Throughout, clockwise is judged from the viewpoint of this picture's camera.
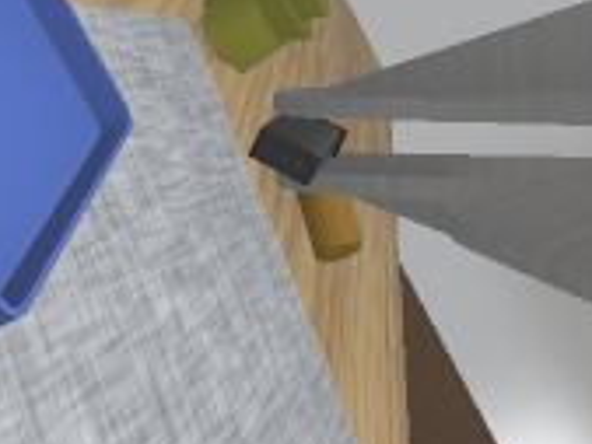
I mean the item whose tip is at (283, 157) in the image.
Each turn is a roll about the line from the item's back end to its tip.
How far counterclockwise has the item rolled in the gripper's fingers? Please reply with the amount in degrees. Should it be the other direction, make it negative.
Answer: -25.6
